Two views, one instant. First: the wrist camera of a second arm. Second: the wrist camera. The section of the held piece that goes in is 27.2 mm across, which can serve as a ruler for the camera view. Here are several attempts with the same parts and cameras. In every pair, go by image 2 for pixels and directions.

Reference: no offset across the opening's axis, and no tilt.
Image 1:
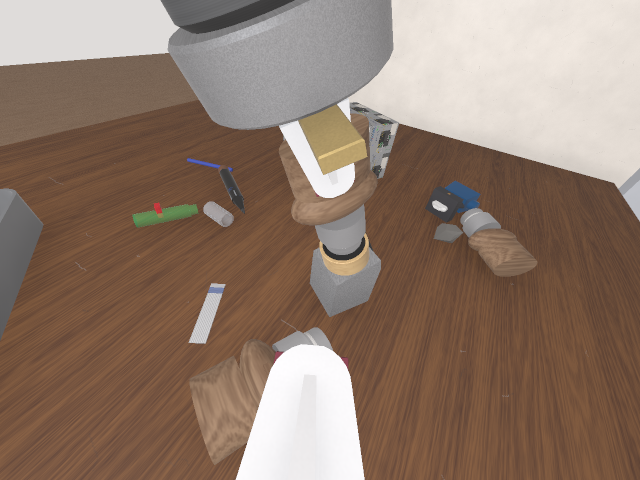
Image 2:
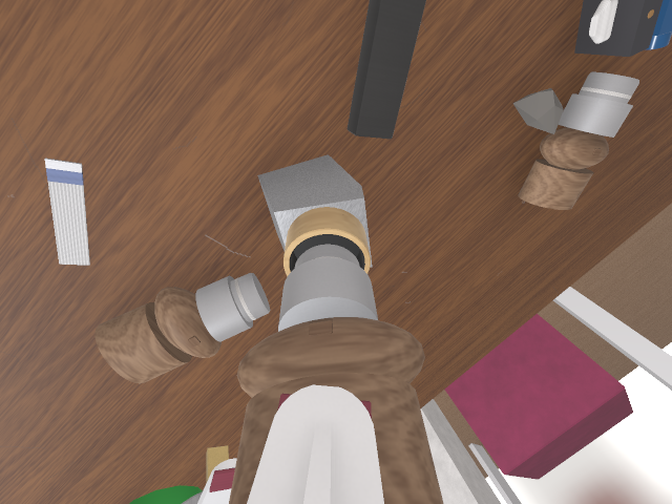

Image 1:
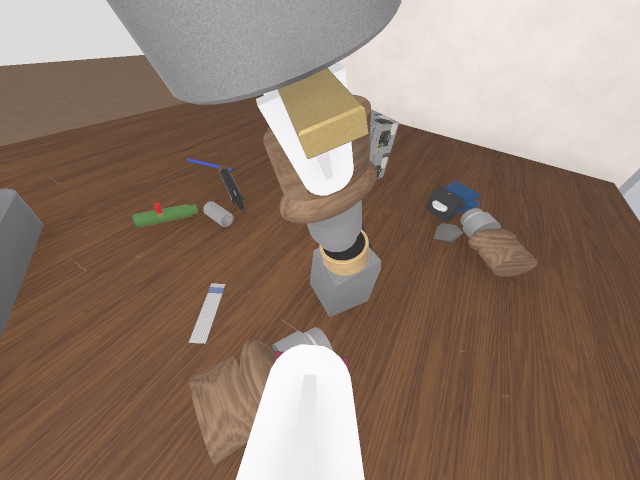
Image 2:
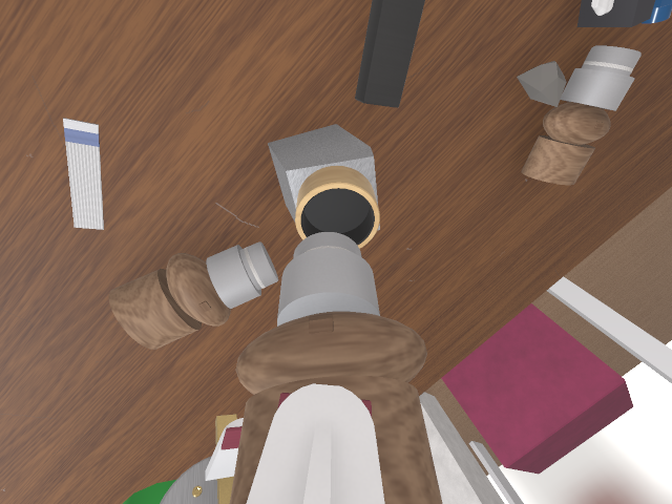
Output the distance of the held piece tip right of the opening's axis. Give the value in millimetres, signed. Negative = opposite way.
-5.1

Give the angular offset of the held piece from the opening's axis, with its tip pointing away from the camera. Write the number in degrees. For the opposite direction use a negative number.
-6

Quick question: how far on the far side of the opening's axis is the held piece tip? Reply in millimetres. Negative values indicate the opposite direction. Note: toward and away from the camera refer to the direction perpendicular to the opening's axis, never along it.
5.2
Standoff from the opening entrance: 17.0 mm

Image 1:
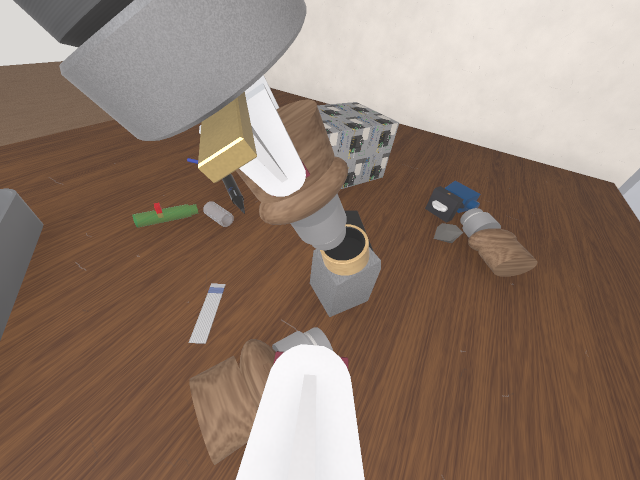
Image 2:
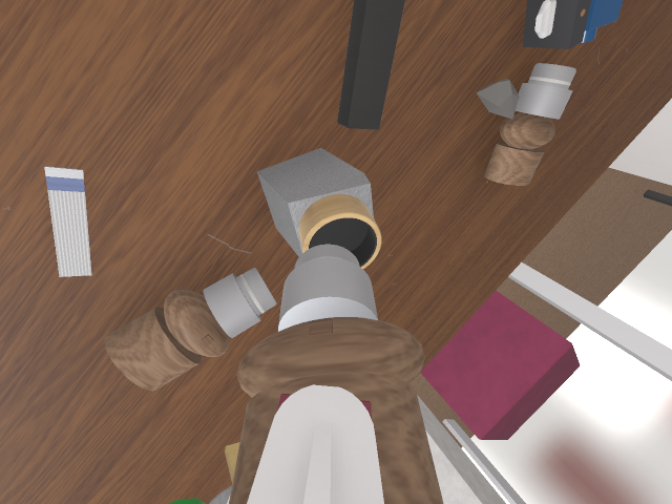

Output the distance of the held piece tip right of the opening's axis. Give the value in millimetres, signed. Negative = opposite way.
-9.4

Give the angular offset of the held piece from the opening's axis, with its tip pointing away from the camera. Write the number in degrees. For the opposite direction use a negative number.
2

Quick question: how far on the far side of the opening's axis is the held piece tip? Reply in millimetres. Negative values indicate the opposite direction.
-3.2
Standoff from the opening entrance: 14.0 mm
